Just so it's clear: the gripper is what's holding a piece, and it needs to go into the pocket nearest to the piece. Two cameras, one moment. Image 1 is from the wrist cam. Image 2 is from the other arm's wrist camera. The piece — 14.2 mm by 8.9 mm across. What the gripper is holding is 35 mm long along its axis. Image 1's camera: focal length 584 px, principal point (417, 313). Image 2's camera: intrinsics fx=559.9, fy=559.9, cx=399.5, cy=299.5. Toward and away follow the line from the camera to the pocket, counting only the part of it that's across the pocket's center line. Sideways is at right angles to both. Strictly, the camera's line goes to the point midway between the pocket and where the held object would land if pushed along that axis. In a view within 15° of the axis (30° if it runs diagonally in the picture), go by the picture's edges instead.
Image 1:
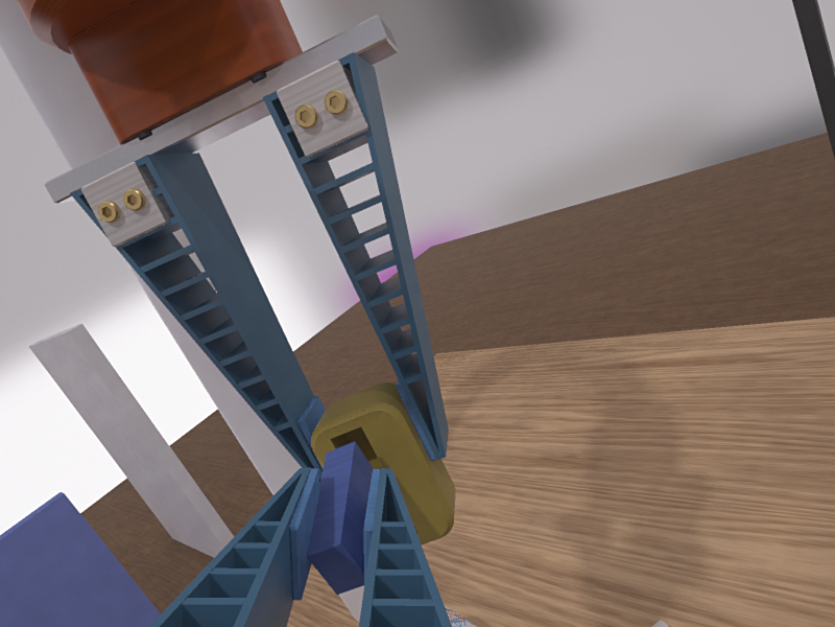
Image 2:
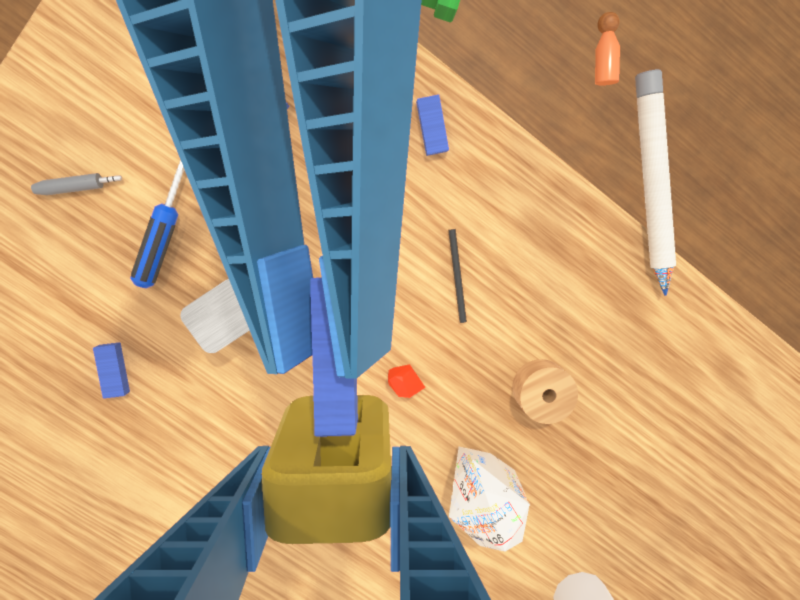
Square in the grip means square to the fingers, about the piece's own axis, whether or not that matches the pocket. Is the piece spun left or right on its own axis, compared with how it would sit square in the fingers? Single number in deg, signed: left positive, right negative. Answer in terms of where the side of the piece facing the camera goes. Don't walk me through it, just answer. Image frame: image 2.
-27

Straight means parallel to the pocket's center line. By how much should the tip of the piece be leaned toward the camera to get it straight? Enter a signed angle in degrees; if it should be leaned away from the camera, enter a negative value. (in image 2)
-12°

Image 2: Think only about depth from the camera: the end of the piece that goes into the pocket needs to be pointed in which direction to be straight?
Away from the camera

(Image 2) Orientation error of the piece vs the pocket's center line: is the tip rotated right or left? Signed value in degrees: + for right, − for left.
0

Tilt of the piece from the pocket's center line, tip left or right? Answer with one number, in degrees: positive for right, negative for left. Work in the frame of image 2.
0
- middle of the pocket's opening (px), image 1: (357, 455)
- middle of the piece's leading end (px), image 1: (353, 464)
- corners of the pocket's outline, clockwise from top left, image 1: (330, 439), (361, 426), (385, 471), (354, 483)
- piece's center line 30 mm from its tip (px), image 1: (340, 552)
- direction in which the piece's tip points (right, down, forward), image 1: [0.00, -0.44, 0.90]
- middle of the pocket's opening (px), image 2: (338, 449)
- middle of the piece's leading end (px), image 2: (337, 428)
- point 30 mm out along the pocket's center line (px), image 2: (334, 326)
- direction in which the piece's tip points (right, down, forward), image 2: [0.03, 1.00, 0.02]
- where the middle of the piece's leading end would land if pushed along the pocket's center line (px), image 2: (338, 450)
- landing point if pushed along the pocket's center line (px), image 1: (357, 454)

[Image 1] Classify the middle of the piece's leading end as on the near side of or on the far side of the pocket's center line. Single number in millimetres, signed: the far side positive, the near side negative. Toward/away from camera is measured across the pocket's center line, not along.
-0.2

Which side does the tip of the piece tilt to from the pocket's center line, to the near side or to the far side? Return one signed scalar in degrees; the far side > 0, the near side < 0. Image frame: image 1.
-7

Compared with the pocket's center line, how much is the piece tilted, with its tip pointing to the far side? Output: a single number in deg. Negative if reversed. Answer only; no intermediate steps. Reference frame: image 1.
-7
